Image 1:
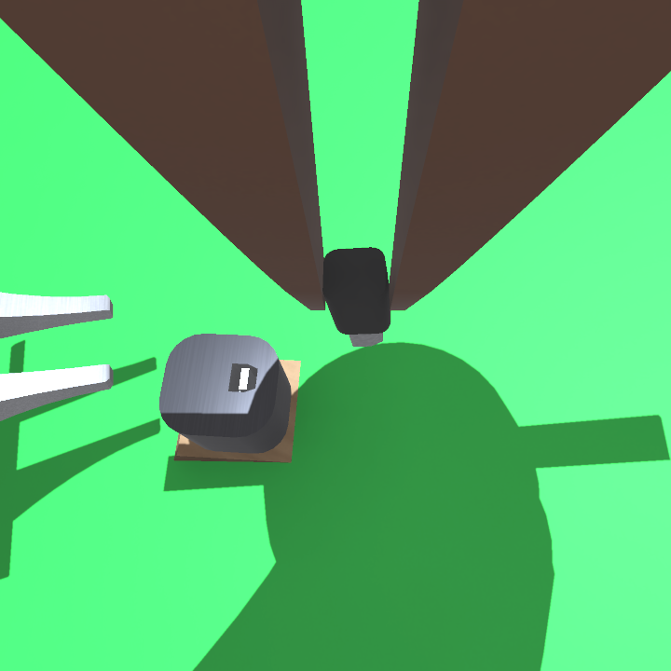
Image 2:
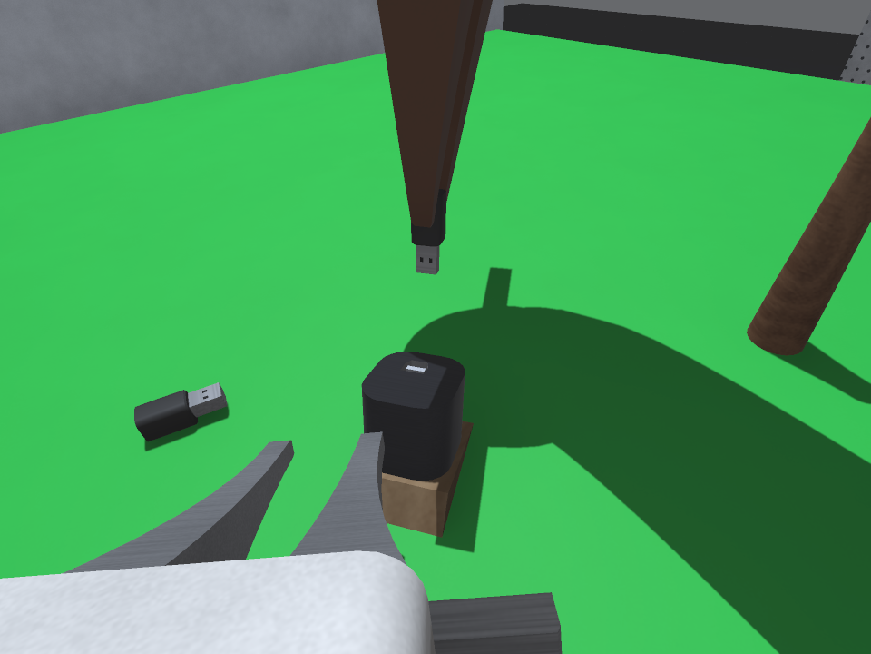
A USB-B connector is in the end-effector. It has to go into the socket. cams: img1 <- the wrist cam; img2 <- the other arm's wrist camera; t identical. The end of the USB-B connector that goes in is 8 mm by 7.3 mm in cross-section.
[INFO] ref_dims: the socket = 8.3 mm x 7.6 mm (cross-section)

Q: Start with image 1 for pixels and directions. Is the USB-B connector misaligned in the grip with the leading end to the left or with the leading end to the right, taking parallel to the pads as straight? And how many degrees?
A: Right, 6.5°
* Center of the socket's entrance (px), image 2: (415, 366)
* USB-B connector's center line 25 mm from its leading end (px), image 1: (356, 284)
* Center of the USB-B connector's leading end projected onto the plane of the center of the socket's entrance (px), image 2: (427, 323)
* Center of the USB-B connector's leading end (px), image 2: (428, 270)
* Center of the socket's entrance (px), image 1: (243, 377)
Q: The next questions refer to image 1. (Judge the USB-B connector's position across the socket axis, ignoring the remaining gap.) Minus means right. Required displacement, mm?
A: 34.7 mm
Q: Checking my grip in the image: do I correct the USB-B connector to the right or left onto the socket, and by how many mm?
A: Left, 34.7 mm
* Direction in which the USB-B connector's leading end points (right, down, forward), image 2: [-0.01, 0.86, 0.51]
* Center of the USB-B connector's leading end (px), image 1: (368, 331)
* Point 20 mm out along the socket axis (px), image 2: (416, 312)
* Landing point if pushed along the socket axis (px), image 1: (367, 361)
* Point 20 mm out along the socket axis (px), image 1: (226, 354)
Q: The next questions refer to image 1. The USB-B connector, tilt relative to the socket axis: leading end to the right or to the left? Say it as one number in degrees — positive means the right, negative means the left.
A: +5.6
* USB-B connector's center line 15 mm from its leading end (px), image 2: (428, 232)
